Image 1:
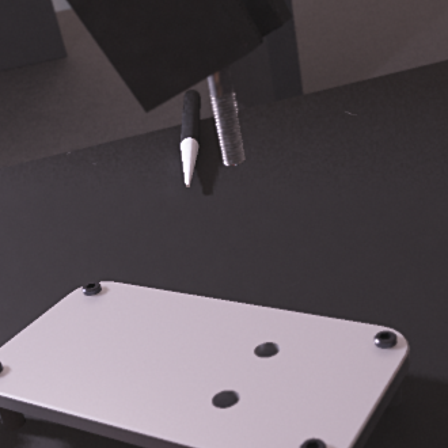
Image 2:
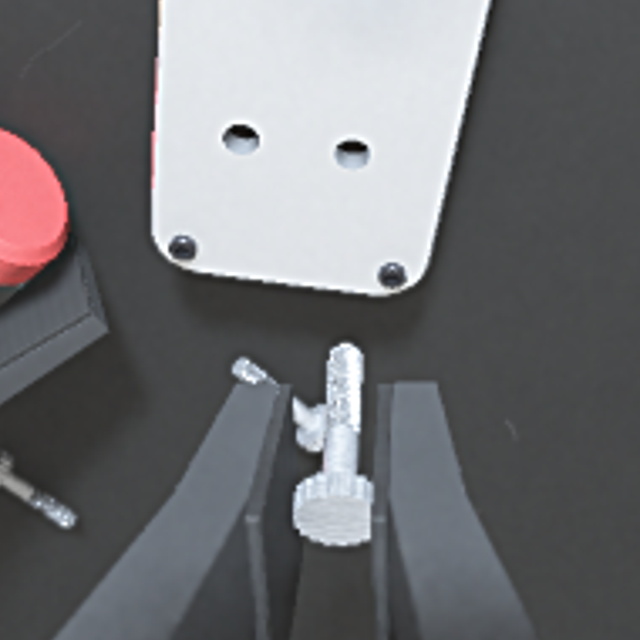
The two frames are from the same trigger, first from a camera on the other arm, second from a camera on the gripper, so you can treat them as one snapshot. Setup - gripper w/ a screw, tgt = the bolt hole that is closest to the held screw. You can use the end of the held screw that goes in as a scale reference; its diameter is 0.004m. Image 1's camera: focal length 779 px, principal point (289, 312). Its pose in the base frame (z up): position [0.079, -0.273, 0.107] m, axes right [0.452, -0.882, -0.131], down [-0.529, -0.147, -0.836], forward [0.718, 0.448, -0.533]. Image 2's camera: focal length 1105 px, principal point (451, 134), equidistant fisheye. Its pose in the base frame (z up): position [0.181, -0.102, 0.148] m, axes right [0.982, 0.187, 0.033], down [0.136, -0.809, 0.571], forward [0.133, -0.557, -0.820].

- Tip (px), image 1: (234, 161)
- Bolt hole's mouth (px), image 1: (267, 349)
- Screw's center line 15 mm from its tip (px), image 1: (219, 78)
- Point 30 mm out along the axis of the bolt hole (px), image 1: (243, 219)
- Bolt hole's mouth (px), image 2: (352, 154)
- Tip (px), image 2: (345, 355)
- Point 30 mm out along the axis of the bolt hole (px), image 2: (343, 292)
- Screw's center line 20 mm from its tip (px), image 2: (339, 488)
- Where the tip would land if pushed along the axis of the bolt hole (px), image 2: (357, 154)
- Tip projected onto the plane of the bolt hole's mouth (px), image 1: (268, 347)
